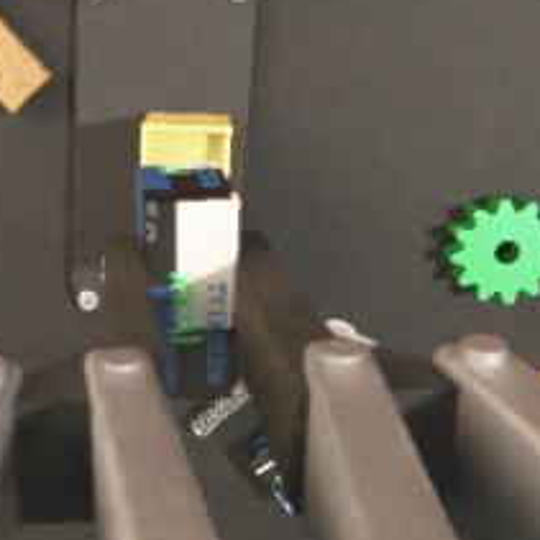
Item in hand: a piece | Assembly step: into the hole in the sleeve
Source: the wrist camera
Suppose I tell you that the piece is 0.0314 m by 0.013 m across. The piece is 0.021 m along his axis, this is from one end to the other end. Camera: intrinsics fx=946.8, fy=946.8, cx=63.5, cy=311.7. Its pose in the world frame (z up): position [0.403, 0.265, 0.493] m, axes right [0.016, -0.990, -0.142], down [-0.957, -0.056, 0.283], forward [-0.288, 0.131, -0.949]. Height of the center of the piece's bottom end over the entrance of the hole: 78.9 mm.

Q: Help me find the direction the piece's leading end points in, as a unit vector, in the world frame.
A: [0.13, 0.13, -0.98]

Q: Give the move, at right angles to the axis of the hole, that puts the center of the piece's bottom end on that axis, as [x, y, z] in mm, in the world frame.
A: [-6.1, 0.7, 0.0]

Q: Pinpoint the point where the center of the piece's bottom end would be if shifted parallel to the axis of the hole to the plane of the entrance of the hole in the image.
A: [186, 182]

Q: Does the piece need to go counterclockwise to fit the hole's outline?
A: No

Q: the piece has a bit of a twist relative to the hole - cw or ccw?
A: ccw

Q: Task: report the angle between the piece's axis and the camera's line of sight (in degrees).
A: 22

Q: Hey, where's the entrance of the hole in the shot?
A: [182, 207]

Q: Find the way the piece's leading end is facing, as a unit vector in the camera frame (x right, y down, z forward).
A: [0.01, -0.41, 0.91]

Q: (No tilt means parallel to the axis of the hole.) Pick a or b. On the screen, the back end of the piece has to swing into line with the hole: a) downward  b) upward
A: b

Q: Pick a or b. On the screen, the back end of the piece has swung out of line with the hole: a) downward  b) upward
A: a

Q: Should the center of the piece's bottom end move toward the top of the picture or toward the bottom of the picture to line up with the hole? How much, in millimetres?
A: 6.1 mm down

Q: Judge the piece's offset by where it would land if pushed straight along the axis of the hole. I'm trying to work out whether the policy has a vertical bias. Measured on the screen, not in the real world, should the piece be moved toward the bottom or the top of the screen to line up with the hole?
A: Bottom

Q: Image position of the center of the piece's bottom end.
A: [177, 255]

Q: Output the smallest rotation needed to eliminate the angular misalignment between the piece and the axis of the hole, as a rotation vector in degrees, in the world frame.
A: [-8, 8, 0]

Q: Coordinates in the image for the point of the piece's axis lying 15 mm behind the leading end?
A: [187, 291]

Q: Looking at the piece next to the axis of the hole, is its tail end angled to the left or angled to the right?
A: Right

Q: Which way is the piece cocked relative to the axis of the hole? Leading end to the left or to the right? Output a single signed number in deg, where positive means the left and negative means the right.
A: 8

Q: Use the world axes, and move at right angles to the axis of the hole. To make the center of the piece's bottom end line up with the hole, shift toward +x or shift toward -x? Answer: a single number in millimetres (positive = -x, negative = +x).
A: 6.1
